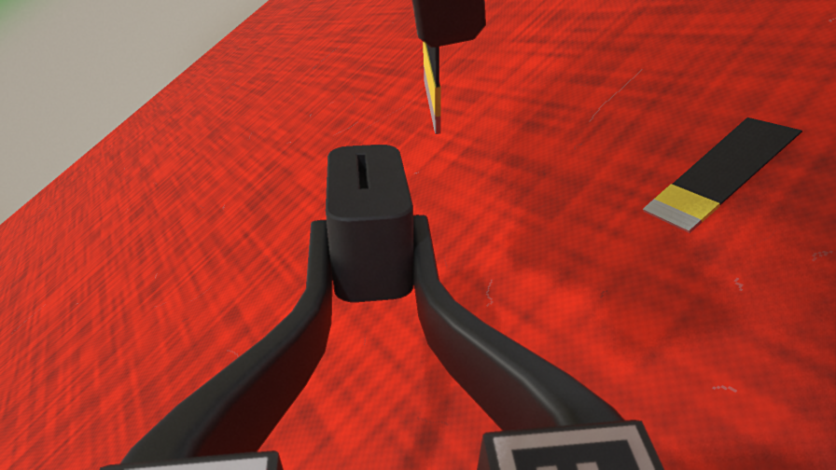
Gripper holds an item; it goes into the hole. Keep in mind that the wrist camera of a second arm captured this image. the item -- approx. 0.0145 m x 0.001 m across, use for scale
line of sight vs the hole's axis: 65.6°
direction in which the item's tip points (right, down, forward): [0.04, 0.59, 0.81]
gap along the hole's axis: 9 mm
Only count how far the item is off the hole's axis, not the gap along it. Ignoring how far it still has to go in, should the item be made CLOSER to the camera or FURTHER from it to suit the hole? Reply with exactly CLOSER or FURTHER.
CLOSER
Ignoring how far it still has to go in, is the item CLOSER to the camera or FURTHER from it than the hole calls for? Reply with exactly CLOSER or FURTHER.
FURTHER
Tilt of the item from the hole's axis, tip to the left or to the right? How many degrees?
right, 2.7°
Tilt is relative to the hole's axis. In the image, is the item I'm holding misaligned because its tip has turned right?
Yes
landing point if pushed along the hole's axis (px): (431,152)
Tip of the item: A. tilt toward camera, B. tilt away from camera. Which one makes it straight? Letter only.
A
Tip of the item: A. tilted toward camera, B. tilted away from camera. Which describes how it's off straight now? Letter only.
B
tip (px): (432,106)
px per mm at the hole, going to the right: 5.6
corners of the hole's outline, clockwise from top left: (357,153), (364,153), (368,187), (359,188)
